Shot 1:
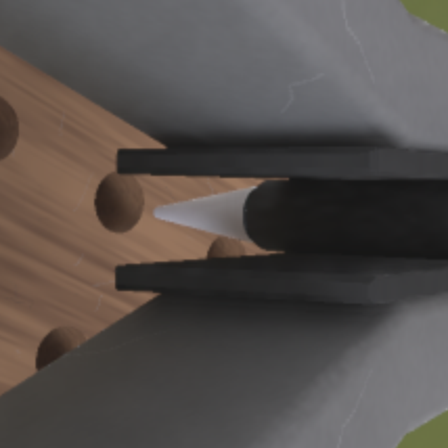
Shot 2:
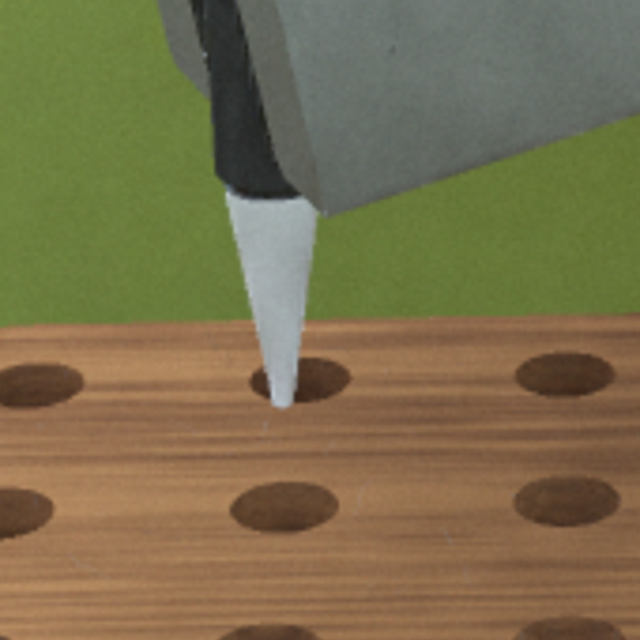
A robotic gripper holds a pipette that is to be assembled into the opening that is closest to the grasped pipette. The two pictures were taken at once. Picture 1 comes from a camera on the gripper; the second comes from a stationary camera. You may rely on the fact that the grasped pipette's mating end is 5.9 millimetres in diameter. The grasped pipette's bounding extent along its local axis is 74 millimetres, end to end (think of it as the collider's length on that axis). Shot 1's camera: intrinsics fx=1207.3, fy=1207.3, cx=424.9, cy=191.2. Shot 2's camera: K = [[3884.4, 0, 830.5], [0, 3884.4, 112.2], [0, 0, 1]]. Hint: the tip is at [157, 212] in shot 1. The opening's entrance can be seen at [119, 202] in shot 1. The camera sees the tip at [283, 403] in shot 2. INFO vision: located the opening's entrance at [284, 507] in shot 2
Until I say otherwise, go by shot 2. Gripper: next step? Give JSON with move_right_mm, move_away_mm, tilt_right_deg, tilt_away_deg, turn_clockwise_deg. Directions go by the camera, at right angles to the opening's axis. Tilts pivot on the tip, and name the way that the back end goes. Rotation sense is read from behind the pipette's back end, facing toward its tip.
{"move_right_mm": -0.2, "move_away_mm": -1.1, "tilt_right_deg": 0, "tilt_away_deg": 0, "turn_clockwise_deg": 0}
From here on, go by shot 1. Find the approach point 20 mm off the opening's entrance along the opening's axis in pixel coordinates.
[255, 204]
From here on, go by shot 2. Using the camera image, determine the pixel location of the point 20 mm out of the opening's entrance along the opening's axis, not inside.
[270, 215]
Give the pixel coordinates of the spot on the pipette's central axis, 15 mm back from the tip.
[272, 182]
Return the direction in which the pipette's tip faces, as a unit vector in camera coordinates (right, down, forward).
[-0.01, 0.92, 0.39]
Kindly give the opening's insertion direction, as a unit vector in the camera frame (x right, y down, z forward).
[-0.01, 0.92, 0.39]
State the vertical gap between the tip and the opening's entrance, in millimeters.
7 mm
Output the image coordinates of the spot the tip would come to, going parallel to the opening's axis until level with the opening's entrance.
[287, 498]
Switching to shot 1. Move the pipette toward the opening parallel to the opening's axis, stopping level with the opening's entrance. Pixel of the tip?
[115, 211]
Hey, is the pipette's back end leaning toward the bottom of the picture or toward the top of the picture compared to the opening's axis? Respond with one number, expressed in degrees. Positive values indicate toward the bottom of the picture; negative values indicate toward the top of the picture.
0.0
